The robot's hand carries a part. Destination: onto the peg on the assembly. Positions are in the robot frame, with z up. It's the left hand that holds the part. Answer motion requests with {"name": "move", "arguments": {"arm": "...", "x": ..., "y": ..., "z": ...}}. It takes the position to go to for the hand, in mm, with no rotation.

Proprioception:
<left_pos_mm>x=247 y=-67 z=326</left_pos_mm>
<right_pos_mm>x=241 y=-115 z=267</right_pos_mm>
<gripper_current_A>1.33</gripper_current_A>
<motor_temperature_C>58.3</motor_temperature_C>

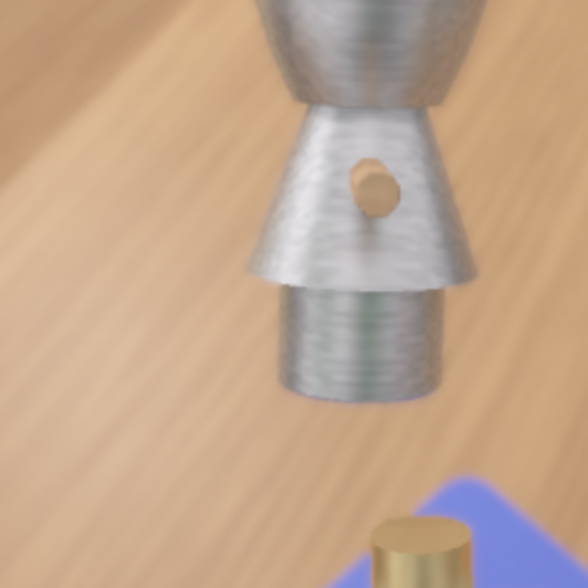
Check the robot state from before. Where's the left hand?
x=247 y=-67 z=326
